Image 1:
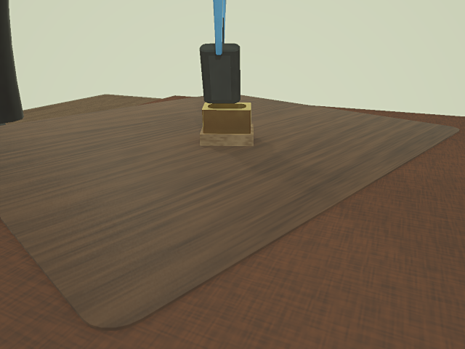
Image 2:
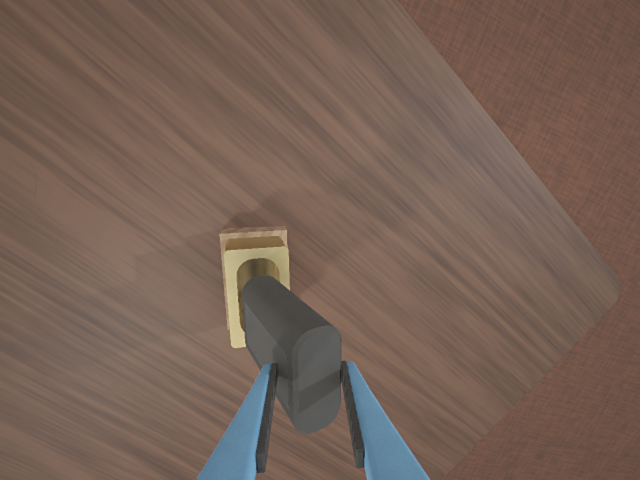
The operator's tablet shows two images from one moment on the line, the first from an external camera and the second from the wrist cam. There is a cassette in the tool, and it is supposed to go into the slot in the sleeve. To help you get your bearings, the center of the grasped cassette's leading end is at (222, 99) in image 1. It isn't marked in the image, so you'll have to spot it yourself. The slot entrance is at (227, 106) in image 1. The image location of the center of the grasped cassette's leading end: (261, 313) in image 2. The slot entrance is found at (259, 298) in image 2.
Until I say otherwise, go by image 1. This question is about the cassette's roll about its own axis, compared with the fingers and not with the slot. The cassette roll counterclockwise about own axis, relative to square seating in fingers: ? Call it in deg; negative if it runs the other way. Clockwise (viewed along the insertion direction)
0
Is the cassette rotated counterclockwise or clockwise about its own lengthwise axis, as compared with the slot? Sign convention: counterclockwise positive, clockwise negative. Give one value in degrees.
0
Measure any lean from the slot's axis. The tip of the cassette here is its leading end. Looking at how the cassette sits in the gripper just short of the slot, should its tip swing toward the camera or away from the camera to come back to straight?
Its tip should swing 15° toward the camera.
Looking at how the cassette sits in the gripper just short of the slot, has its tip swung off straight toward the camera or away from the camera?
Its tip has swung 15° away from the camera.
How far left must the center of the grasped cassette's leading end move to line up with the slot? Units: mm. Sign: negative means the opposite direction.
-5.0
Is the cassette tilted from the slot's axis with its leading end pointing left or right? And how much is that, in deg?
right, 1°
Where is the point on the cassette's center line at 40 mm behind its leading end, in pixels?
(220, 63)
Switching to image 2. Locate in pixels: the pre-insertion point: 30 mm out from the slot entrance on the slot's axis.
(264, 327)
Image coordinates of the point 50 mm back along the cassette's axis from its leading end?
(310, 372)
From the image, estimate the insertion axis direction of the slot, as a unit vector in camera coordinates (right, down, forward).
[-0.24, -0.22, 0.95]
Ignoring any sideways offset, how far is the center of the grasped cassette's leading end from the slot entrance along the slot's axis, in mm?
6.6 mm
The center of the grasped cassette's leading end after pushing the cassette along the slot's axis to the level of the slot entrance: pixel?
(260, 307)
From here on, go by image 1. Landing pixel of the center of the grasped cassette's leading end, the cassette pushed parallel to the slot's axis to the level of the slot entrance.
(222, 106)
